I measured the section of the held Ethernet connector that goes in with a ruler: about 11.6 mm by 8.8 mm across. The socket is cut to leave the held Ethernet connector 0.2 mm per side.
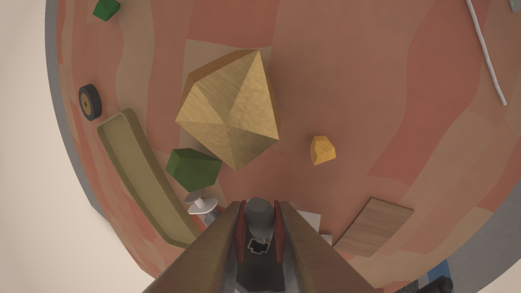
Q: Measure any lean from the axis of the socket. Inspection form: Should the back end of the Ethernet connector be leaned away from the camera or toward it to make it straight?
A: The back end should be leaned 16° away from the camera.

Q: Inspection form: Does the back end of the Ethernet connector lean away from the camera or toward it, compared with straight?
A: The back end leans 16° toward the camera.

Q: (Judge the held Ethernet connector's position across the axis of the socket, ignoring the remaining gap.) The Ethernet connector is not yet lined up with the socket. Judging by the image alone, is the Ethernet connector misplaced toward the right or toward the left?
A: Toward the right

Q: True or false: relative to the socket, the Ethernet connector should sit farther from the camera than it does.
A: False

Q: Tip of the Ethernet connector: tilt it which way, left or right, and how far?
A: 4° to the left

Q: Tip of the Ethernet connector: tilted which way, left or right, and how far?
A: 4° to the right

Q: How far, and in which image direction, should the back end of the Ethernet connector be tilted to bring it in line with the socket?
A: 4° to the right
